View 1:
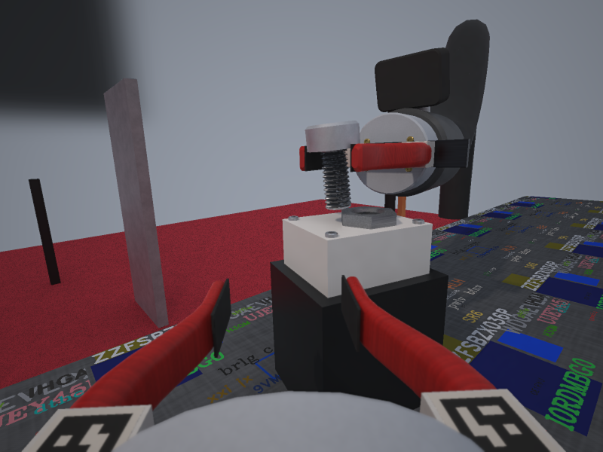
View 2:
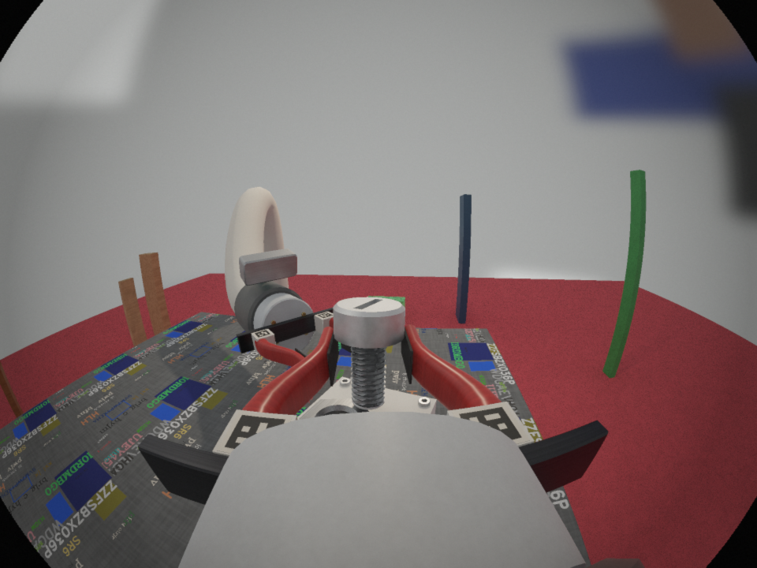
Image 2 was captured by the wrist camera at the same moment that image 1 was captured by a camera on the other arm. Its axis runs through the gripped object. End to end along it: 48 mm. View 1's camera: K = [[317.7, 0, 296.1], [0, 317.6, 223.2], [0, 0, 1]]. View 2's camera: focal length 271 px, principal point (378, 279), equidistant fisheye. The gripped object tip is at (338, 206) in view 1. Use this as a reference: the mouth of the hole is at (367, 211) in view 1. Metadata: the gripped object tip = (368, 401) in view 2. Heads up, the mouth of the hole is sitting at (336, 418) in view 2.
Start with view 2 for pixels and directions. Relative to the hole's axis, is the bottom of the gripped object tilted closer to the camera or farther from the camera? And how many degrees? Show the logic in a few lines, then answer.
Bottom at (368, 401)
30 mm back along its center line: (368, 344)
If it were straight, that would be at (365, 346)
The difference has a component of 2.8 px farther from the camera
At about 1.06 px/mm, that's 2.8 / 1.06 = 2.6 mm
Its tail end leans asin(2.6 / 30) = 5° that way, so its bottom points closer to the camera
Answer: 5° closer
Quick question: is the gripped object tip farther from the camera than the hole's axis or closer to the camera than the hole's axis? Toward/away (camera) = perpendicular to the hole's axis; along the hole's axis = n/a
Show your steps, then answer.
View 2: bottom at (368, 401), hole at (336, 418)
View 1: bottom at (338, 206), hole at (367, 211)
Let g be the gap along the axis, d the offset away from view 2's camera, and s the offset to the right in view 2
s ≈ 15.3 mm
In view 2 it looks 6.6 mm out along the axis: 0.74 g + 0.67 d - 0.05 s = 6.6
In view 1 it looks 2.3 mm out along the axis: 0.98 g - 0.17 d + 0.06 s = 2.3
Solving: g = 2.8 mm, d = 7.9 mm
Answer: farther
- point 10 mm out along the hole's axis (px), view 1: (367, 194)
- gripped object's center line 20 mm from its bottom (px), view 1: (335, 173)
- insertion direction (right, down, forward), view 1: [0.03, 0.98, 0.22]
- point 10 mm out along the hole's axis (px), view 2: (334, 402)
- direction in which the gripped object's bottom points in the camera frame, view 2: [-0.02, 0.99, 0.14]
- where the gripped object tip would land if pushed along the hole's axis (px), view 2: (368, 405)
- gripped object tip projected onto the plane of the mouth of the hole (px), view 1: (338, 211)
